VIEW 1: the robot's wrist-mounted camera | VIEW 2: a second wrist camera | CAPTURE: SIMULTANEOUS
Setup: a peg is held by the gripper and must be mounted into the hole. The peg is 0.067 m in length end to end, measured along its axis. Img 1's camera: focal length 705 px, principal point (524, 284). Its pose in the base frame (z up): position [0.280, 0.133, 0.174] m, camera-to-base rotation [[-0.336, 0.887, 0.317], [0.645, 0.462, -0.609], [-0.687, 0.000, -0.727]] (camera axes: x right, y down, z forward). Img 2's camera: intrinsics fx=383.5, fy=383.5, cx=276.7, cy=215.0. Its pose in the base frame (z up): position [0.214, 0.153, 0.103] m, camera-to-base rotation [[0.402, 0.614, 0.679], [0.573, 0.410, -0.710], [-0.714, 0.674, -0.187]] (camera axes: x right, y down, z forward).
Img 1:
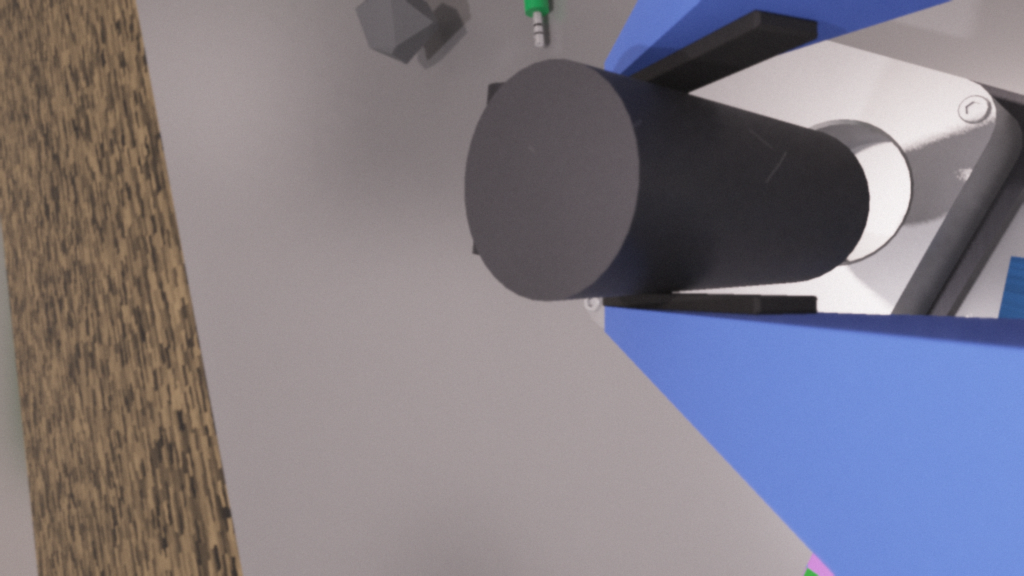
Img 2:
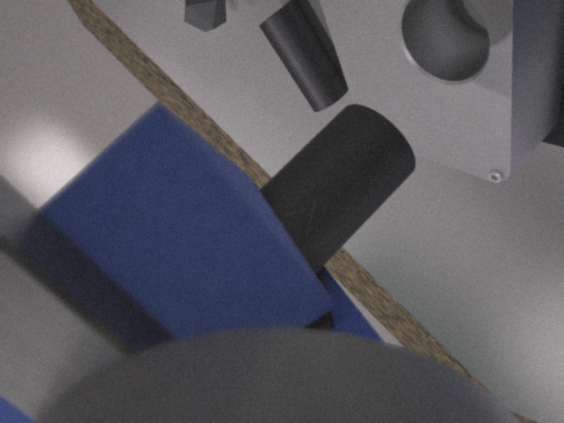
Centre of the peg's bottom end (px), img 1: (789, 206)
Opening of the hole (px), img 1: (832, 193)
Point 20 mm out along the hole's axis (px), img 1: (799, 185)
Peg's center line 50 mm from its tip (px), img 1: (627, 190)
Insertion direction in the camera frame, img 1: [0.69, 0.00, 0.73]
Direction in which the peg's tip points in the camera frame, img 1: [0.71, -0.03, 0.70]
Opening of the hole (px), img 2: (439, 40)
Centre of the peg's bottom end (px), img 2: (376, 141)
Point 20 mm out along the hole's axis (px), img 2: (402, 75)
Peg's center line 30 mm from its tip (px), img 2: (308, 209)
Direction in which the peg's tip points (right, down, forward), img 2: [0.70, -0.70, 0.15]
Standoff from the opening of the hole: 47.1 mm
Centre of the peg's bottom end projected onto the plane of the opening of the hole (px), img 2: (471, 50)
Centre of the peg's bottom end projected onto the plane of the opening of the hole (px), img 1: (872, 222)

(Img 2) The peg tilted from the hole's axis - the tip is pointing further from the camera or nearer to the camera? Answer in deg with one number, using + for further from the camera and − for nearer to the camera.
-2

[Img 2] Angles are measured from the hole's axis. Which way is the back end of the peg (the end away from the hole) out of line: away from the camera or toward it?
Away from the camera

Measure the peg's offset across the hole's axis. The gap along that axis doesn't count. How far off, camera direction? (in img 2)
6.7 mm too close to the camera.

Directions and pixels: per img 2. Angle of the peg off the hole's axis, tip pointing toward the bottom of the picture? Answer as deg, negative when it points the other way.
-1

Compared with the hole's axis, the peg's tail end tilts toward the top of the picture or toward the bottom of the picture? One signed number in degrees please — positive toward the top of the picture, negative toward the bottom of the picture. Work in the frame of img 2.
-1

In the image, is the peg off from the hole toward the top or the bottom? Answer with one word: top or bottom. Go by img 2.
bottom

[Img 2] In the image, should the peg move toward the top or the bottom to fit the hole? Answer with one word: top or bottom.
top

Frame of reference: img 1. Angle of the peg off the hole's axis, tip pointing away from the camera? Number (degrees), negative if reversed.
-1

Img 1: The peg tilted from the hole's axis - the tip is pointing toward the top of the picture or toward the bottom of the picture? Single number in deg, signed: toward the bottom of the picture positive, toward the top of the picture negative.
-2

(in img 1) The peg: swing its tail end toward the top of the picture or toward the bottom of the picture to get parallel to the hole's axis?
Up

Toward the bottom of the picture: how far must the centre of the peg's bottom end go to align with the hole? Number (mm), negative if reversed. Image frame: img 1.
-4.6

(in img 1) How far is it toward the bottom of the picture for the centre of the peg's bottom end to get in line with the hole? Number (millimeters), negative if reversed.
-4.6
